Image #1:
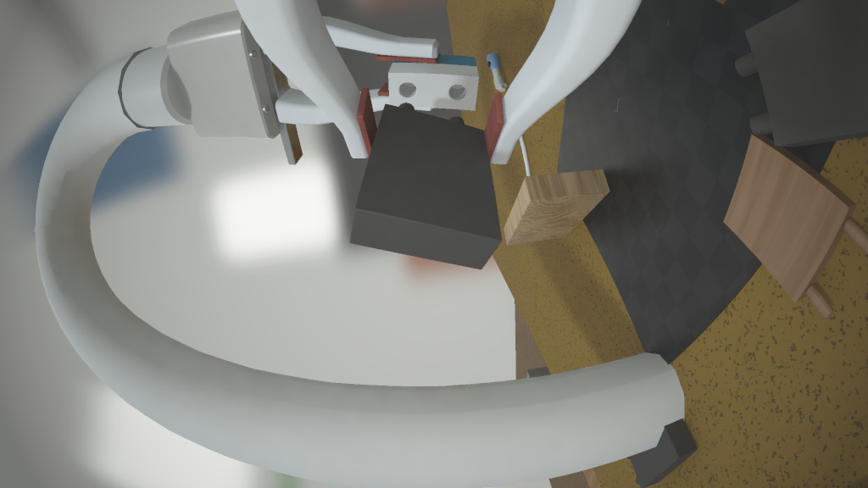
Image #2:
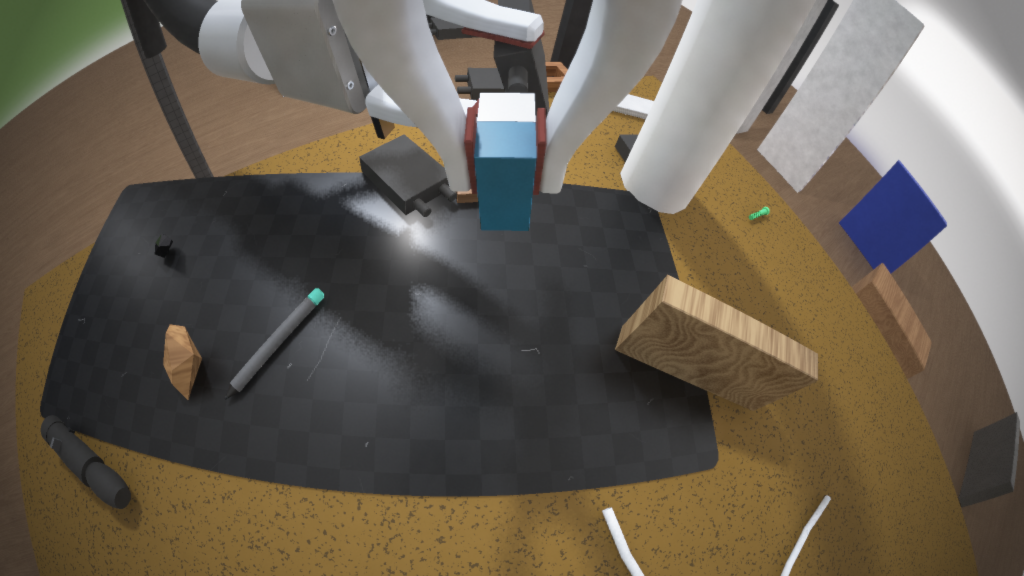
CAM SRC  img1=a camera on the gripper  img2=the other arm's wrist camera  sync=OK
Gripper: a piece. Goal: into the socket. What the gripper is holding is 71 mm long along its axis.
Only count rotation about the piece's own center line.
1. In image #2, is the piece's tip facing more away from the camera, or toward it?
toward
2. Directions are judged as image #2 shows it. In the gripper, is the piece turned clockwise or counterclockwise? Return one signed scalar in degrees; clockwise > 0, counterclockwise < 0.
-14.7
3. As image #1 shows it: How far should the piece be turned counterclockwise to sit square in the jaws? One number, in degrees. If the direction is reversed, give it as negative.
14.7
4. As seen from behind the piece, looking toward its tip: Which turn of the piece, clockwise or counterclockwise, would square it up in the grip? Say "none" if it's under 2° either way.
counterclockwise
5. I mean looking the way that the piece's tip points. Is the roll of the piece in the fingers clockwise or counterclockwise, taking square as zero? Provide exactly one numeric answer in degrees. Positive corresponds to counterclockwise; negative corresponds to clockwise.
-14.7
